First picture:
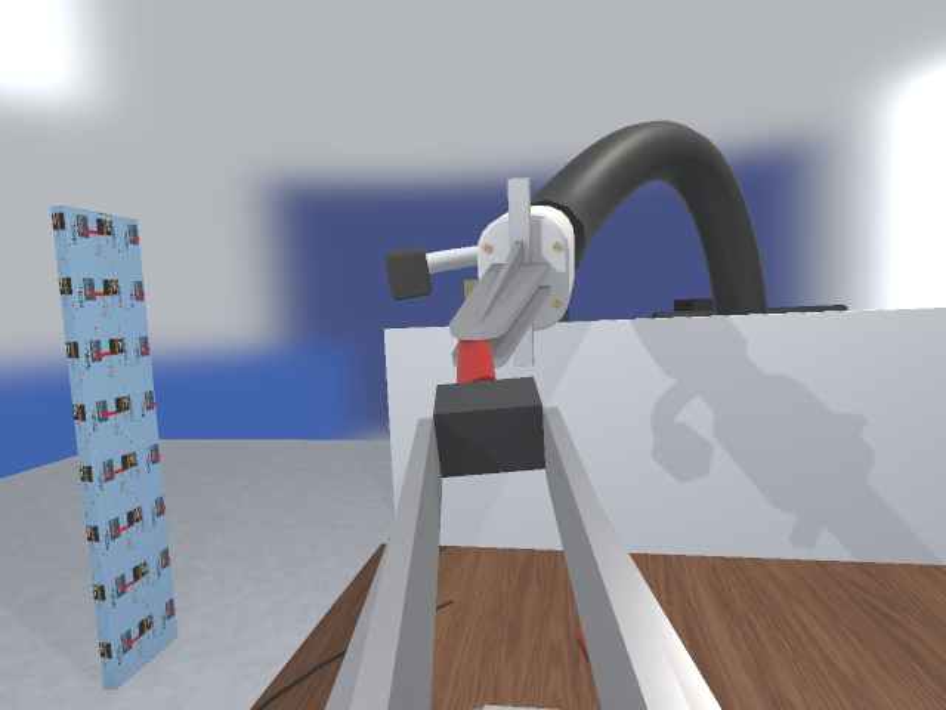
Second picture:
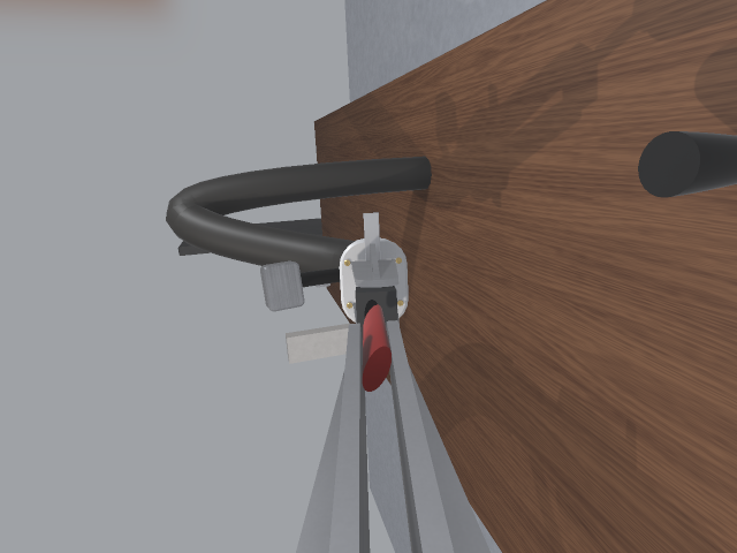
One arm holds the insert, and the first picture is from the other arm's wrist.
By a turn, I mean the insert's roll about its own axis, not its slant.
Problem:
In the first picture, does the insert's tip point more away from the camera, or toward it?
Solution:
Toward

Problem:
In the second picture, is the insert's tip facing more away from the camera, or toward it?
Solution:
Away

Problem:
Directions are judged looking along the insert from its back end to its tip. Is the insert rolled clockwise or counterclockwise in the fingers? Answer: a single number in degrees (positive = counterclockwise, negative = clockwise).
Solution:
-28
